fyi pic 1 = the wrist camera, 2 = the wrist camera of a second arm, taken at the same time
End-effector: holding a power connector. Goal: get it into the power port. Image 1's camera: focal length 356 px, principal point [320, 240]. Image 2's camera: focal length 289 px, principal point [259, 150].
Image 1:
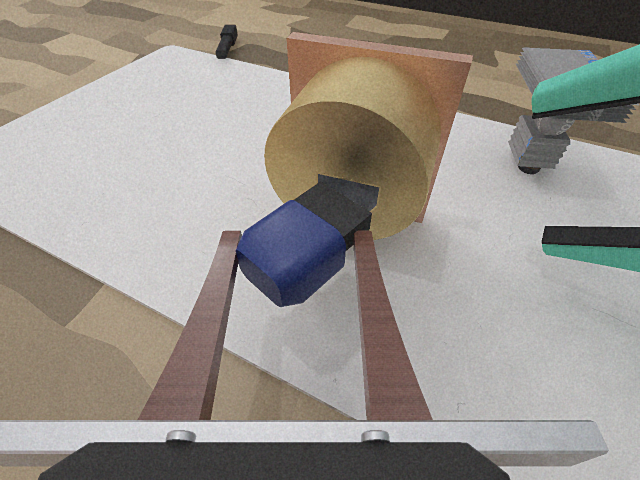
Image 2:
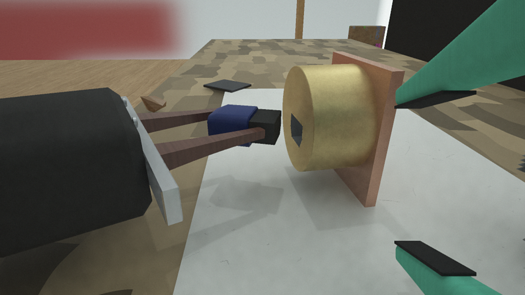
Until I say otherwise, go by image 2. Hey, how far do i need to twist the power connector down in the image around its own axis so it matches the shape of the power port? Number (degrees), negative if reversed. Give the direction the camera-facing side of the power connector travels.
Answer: 0
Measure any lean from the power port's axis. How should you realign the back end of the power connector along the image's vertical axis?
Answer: Tilt it down
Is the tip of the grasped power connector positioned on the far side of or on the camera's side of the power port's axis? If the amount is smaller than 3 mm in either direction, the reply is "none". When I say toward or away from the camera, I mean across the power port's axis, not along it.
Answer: Camera's side
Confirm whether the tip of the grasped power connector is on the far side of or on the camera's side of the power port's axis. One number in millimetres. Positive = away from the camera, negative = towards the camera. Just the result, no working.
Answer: -3.7
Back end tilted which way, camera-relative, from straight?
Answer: Away from the camera.
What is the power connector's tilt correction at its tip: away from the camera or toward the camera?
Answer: The tip needs 23° away from the camera.
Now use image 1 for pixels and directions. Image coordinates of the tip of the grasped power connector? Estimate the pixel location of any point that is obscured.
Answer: [344, 211]
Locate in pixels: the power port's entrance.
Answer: [346, 195]
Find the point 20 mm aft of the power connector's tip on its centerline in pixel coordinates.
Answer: [304, 242]
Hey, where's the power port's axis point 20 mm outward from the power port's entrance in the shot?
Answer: [330, 231]
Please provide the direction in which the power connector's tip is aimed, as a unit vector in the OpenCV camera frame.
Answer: [0.69, -0.55, 0.47]
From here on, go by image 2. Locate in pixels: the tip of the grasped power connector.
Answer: [277, 128]
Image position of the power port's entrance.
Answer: [296, 130]
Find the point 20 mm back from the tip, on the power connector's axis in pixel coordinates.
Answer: [244, 125]
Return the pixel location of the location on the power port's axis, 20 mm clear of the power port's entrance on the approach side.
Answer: [263, 132]
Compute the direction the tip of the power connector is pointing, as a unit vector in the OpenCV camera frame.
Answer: [0.97, 0.10, -0.22]
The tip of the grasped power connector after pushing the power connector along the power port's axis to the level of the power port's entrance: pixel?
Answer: [297, 126]
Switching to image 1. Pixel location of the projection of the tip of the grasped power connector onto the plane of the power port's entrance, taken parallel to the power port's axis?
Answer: [353, 190]
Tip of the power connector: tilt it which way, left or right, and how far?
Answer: 23° to the left
